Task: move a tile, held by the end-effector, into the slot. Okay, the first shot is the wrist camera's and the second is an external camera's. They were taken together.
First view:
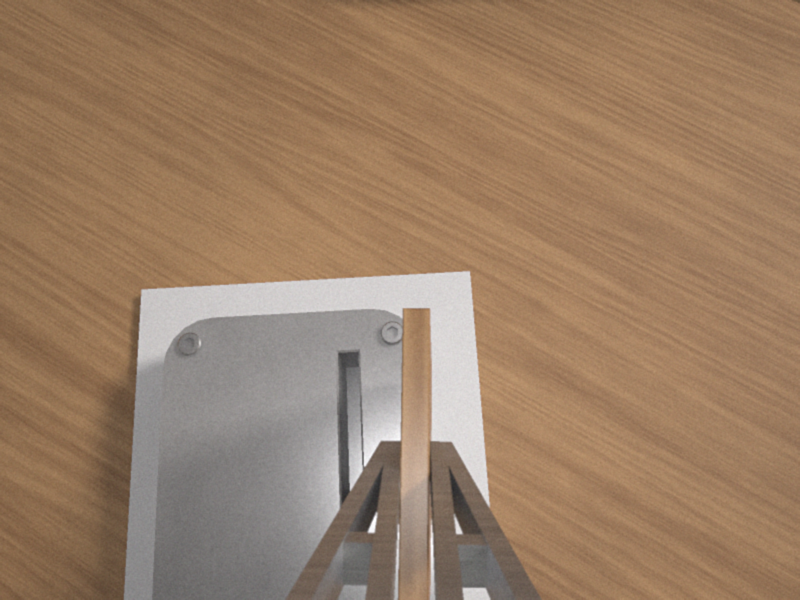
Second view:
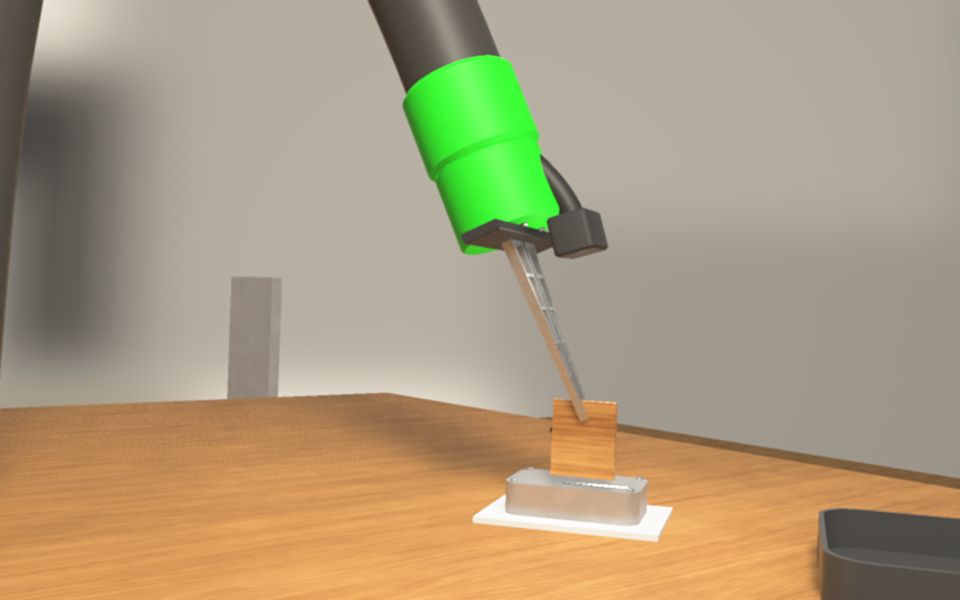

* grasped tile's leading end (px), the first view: [421, 469]
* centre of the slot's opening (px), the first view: [350, 447]
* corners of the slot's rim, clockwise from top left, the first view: [337, 352], [358, 351], [365, 551], [342, 552]
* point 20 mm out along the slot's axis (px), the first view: [339, 440]
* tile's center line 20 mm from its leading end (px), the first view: [419, 465]
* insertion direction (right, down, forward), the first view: [0.02, 0.27, 0.96]
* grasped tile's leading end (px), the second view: [582, 477]
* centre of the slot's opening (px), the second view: [594, 485]
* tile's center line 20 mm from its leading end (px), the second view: [583, 442]
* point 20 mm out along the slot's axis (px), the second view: [595, 450]
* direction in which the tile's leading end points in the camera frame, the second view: [-0.04, 1.00, -0.03]
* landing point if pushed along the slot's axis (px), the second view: [582, 488]
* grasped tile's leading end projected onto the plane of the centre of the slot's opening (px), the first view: [421, 470]
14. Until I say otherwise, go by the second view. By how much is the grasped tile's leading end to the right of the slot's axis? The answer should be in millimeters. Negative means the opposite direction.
-7.1
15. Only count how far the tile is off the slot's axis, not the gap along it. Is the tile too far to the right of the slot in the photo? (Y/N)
N
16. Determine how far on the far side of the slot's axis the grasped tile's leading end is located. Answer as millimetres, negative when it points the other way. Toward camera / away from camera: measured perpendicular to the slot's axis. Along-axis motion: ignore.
-12.2
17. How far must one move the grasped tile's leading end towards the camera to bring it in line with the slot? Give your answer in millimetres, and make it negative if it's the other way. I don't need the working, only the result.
-12.2
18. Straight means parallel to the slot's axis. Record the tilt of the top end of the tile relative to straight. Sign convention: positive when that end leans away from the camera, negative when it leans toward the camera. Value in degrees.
2°
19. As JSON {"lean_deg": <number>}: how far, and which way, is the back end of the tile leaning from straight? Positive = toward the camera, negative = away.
{"lean_deg": -2}
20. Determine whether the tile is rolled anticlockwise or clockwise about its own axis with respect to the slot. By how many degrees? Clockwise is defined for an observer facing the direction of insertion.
4° clockwise
